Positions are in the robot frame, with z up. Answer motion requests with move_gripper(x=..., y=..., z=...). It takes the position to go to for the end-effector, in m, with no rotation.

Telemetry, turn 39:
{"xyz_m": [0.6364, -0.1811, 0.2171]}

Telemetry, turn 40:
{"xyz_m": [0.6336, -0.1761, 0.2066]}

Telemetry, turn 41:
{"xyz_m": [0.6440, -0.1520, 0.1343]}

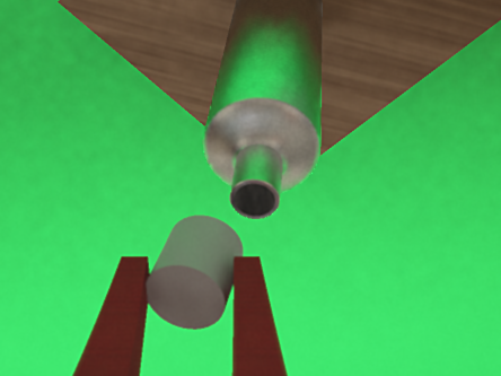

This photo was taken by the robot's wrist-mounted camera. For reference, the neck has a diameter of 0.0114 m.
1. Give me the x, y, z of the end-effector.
[0.6440, -0.1520, 0.1343]
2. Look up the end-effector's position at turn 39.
[0.6364, -0.1811, 0.2171]
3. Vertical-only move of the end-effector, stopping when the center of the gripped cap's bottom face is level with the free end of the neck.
move_gripper(x=0.6440, y=-0.1520, z=0.1283)
